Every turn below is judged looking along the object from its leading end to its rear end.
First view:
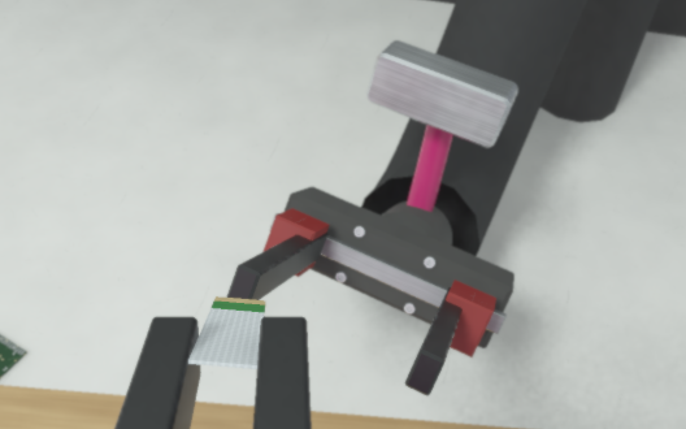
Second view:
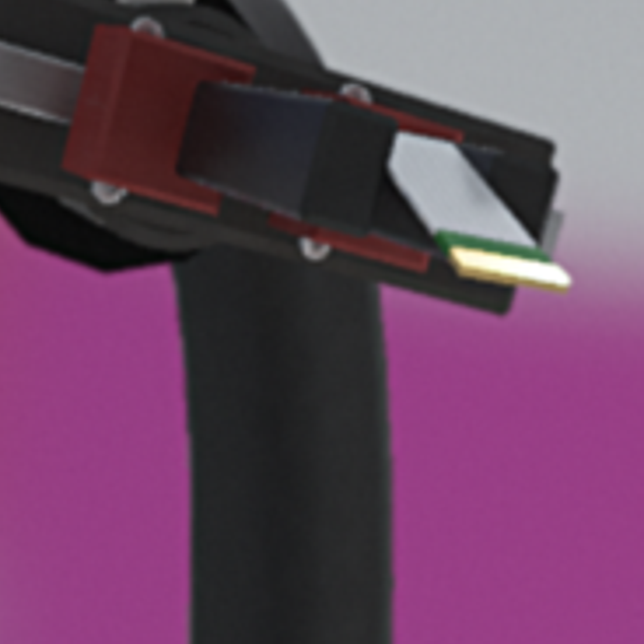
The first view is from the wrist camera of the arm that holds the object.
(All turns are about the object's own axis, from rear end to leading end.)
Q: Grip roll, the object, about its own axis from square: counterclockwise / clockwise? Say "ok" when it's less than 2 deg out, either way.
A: Counterclockwise
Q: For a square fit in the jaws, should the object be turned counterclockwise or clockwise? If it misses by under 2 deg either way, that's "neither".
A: Clockwise
